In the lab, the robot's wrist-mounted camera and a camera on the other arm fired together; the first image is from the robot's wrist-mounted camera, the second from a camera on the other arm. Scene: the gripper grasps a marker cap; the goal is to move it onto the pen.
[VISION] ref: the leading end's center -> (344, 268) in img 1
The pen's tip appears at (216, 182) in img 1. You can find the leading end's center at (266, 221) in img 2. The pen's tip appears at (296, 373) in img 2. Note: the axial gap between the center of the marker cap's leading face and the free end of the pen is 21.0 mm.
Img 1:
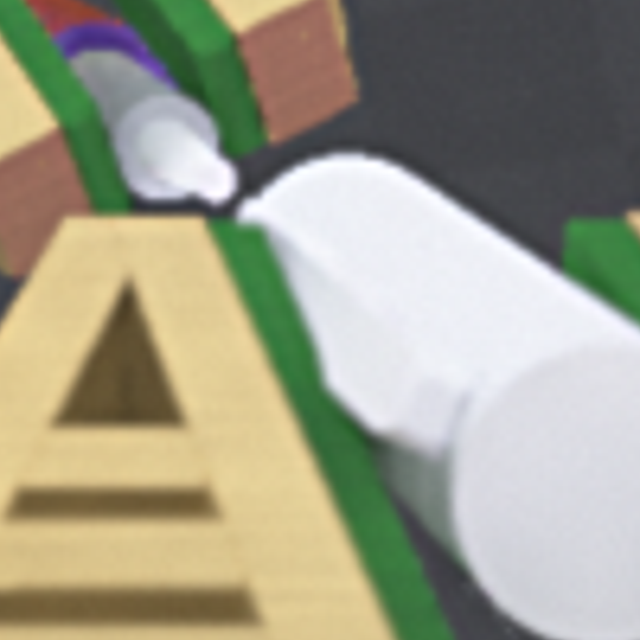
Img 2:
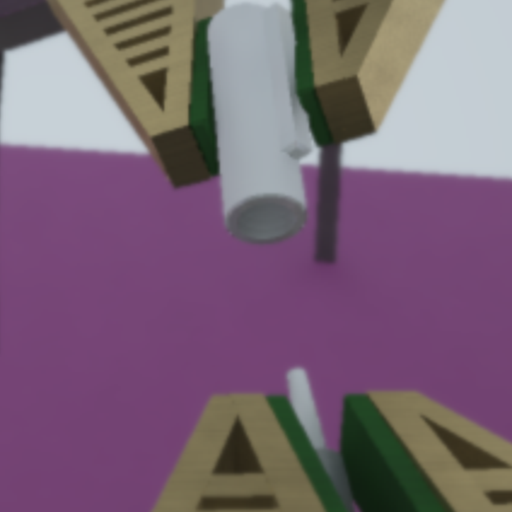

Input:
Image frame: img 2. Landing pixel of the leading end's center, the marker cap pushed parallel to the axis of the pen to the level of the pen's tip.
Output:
(296, 372)

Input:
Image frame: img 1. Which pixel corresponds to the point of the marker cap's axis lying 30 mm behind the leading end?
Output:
(570, 463)

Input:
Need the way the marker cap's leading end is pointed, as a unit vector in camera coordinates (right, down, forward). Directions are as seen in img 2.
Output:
[-0.03, 0.78, -0.63]

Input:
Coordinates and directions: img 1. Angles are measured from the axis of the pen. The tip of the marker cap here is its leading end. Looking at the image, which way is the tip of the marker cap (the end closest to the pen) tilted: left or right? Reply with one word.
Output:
right

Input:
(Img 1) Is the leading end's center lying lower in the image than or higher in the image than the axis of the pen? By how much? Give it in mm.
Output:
0 mm

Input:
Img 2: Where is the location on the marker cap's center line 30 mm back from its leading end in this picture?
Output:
(245, 48)

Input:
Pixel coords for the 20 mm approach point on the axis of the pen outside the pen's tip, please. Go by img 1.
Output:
(339, 264)

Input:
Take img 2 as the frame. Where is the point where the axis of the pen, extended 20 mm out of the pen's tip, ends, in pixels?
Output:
(266, 228)

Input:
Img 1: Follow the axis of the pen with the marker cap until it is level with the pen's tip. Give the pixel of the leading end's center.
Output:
(215, 180)
